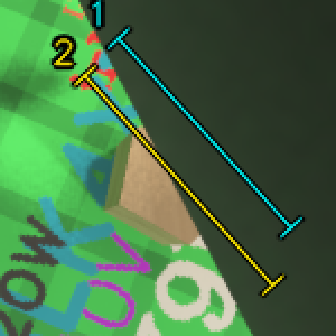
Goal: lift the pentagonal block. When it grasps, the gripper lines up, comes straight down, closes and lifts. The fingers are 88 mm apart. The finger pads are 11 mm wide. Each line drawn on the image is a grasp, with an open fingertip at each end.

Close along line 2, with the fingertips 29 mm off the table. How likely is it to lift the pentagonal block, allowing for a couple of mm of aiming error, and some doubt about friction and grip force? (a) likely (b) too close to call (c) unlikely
a
